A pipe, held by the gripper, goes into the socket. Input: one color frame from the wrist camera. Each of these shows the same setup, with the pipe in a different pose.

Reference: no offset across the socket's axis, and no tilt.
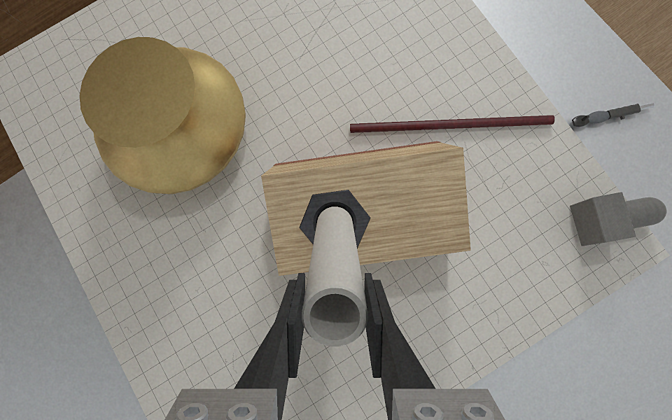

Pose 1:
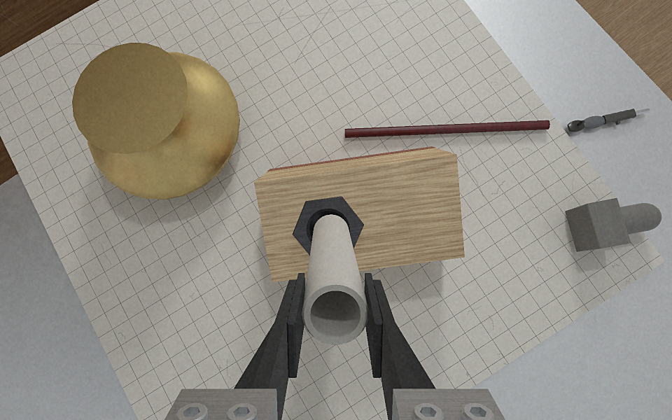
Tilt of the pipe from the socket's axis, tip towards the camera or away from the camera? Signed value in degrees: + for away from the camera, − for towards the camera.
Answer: 3
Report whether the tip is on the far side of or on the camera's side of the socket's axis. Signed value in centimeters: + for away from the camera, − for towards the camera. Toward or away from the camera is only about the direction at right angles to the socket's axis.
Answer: 0.10
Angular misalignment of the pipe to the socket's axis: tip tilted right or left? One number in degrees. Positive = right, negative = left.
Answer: -1
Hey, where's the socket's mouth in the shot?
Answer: (328, 229)
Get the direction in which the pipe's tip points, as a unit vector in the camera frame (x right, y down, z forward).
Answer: [-0.02, -0.17, 0.99]
